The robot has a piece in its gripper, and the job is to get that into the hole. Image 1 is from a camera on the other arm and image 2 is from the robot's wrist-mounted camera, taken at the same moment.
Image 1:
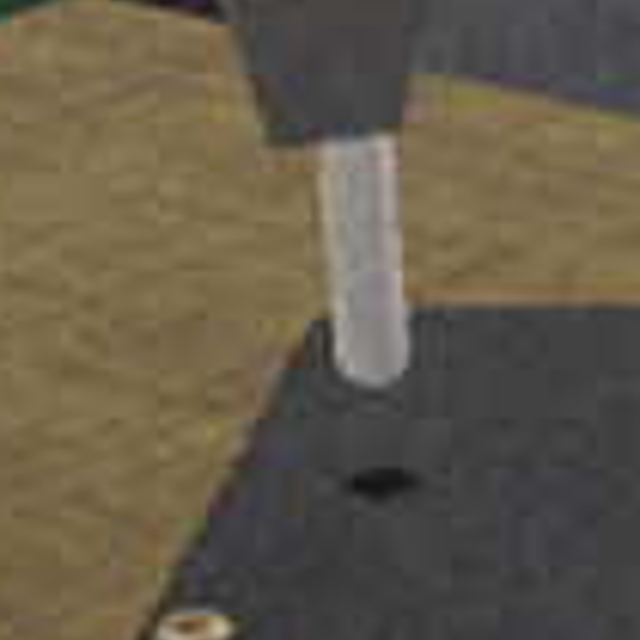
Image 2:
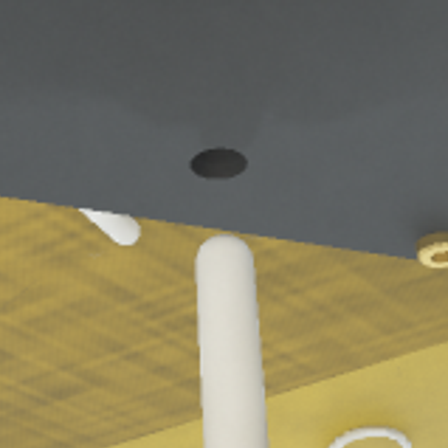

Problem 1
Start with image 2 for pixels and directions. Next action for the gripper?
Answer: It's lined up and straight, so push it straight in.
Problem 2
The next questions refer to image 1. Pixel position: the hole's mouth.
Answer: (381,482)
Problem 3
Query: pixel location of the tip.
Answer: (374,384)
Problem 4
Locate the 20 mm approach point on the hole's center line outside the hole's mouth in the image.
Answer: (366,266)
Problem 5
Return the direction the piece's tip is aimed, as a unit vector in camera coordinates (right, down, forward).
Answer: [0.06, 0.89, 0.45]
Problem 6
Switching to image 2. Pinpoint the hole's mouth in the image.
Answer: (218,164)
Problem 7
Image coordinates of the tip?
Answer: (223,238)
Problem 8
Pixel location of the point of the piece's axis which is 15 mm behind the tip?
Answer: (231,376)
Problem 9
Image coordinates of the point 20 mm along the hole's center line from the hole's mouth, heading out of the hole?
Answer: (228,334)
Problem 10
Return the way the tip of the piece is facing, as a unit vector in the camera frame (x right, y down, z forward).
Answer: [-0.02, -0.74, 0.68]
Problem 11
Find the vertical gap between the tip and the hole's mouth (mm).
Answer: 9.2
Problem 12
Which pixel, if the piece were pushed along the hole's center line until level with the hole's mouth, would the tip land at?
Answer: (218,164)
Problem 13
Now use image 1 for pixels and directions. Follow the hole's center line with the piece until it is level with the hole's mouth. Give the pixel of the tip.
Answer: (382,482)
